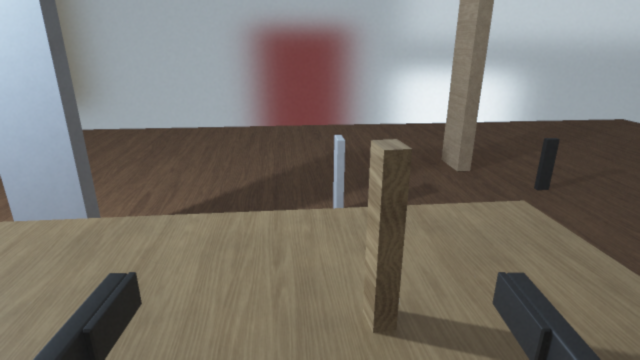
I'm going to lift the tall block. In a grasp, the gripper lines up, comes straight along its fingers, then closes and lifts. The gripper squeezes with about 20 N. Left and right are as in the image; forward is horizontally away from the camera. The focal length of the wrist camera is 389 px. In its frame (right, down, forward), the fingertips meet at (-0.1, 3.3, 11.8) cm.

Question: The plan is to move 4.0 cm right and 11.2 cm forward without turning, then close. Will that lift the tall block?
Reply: Yes
